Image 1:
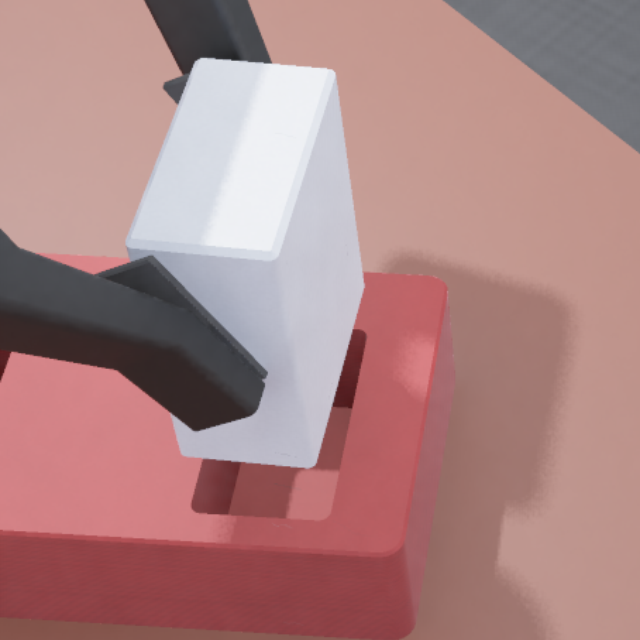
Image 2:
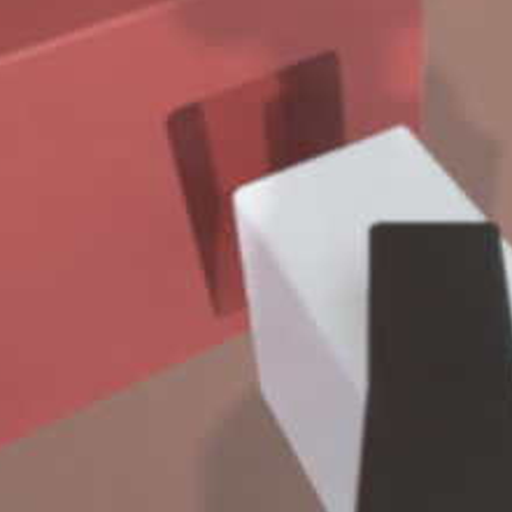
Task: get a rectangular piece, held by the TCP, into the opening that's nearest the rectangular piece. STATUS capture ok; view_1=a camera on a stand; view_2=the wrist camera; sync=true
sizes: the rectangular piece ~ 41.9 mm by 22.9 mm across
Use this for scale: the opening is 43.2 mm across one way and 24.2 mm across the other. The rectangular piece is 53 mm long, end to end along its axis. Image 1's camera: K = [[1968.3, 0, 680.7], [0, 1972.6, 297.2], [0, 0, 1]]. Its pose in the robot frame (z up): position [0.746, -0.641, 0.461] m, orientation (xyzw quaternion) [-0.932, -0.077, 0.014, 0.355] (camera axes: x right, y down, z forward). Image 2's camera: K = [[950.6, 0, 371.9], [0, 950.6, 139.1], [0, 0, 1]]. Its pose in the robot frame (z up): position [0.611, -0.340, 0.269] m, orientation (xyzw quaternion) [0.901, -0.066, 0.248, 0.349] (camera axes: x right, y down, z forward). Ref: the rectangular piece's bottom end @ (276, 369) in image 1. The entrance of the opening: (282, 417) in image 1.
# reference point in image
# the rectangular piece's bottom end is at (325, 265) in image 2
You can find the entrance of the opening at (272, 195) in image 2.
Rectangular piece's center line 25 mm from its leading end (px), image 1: (257, 271)
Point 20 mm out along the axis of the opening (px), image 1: (267, 345)
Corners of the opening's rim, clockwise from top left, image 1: (238, 322), (368, 329), (329, 521), (188, 512)
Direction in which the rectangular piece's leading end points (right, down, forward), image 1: [-0.03, 0.66, 0.75]
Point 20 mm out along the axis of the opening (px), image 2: (339, 295)
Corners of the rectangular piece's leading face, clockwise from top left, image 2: (238, 188), (396, 127), (391, 323), (264, 382)
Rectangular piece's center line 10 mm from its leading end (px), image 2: (362, 319)
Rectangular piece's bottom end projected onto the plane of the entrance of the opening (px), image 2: (278, 195)
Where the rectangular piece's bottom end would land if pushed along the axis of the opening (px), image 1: (286, 420)

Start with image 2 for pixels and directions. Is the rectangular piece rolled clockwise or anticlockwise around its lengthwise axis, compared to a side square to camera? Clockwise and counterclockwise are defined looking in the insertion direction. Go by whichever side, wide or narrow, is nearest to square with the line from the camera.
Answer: Clockwise

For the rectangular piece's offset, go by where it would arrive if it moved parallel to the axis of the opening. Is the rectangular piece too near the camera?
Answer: No

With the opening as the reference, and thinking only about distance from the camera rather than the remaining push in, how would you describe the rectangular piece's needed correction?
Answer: Closer to the camera

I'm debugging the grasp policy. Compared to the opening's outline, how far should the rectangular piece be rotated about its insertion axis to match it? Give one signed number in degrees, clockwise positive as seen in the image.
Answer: -2.6°

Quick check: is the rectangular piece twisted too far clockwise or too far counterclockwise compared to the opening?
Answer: clockwise
